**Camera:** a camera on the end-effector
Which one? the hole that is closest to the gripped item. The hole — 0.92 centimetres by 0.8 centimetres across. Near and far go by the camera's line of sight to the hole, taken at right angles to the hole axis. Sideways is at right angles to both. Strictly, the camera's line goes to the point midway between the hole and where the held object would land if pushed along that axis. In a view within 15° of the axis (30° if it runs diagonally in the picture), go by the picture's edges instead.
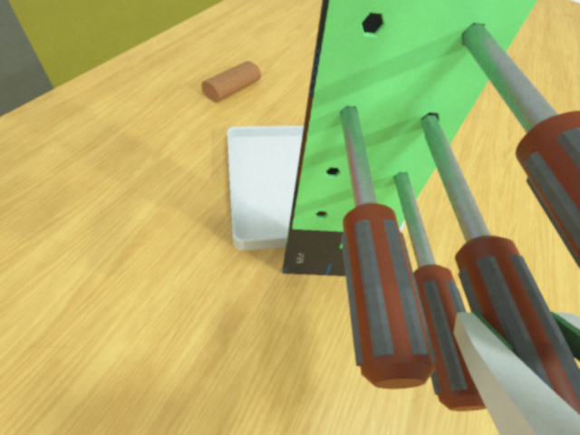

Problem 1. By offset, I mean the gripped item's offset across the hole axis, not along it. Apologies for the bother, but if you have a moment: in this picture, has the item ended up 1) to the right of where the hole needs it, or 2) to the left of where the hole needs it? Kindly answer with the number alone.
2
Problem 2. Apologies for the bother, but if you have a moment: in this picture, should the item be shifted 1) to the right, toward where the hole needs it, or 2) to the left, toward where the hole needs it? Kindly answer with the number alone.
1
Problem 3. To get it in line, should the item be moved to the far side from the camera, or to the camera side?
To the far side from the camera, 1.1 mm.
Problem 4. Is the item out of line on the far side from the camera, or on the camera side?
On the camera side, 1.1 mm.
